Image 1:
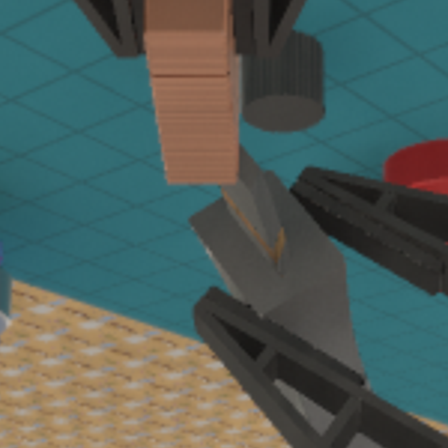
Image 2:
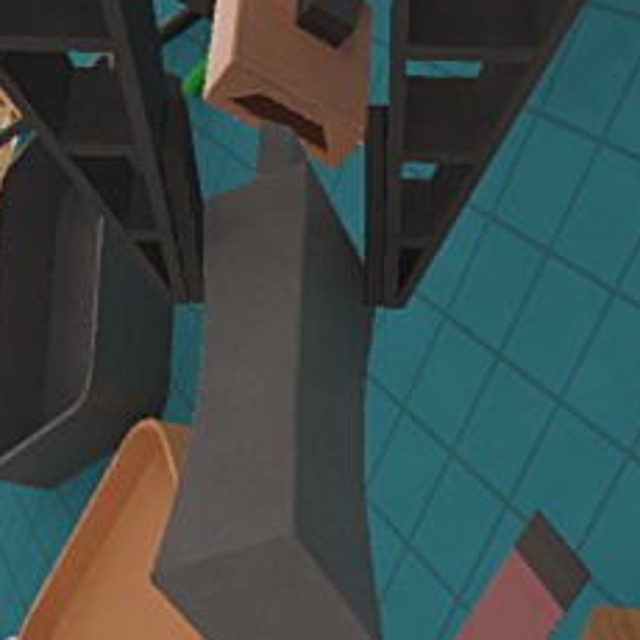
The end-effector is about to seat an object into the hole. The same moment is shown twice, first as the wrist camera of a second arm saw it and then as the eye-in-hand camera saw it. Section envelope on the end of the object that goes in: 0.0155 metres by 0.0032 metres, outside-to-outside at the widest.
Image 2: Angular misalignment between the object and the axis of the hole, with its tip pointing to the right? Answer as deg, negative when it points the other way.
-1

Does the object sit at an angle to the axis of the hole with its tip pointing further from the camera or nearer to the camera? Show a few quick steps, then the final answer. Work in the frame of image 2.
Tip at (297, 160)
50 mm back along its center line: (284, 416)
If it were straight, that would be at (271, 472)
The difference has a component of 49.1 px nearer to the camera
At about 4.77 px/mm, that's 49.1 / 4.77 = 10.3 mm
Its rear end leans asin(10.3 / 50) = 12° that way, so its tip points further from the camera
So: Further

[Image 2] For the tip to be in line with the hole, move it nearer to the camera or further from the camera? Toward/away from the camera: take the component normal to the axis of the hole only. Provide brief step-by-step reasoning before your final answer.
Image 2: tip at (297, 160), hole at (286, 120)
Image 1: tip at (232, 152), hole at (205, 111)
Let g be the gap along the axis, d the offset away from image 2's camera, and s the offset to the right in image 2
s ≈ 2.0 mm
In image 2 it looks 5.0 mm out along the axis: 0.68 g + 0.73 d - 0.01 s = 5.0
In image 1 it looks 5.6 mm out along the axis: 0.6 g - 0.45 d - 0.66 s = 5.6
Solving: g = 9.8 mm, d = -2.3 mm
So: Further

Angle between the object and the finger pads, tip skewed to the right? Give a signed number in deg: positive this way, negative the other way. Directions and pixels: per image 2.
-2

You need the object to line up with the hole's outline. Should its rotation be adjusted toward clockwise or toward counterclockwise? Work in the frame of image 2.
It should be adjusted toward counterclockwise.

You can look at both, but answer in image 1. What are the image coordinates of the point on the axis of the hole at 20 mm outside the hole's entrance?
(214, 198)

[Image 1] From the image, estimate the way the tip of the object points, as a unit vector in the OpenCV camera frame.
[-0.19, -0.52, -0.83]

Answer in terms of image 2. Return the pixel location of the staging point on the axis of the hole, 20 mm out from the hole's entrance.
(276, 227)

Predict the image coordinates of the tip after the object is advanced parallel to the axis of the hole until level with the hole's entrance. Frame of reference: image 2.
(301, 108)

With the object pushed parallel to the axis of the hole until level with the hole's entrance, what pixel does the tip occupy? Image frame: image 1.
(229, 107)
